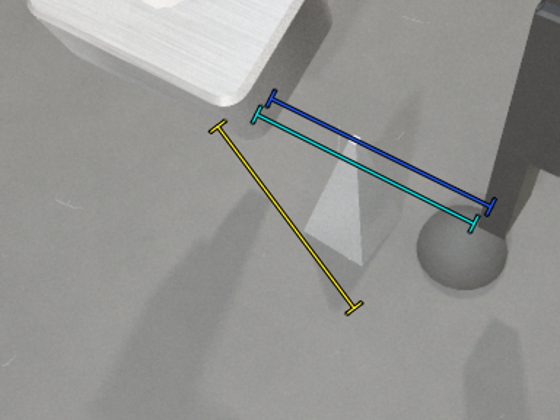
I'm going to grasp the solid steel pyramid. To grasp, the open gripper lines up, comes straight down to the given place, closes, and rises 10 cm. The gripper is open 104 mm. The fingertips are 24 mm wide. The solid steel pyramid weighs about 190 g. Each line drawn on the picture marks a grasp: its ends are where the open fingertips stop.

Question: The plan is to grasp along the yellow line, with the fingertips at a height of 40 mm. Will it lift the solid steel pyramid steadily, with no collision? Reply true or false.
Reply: false
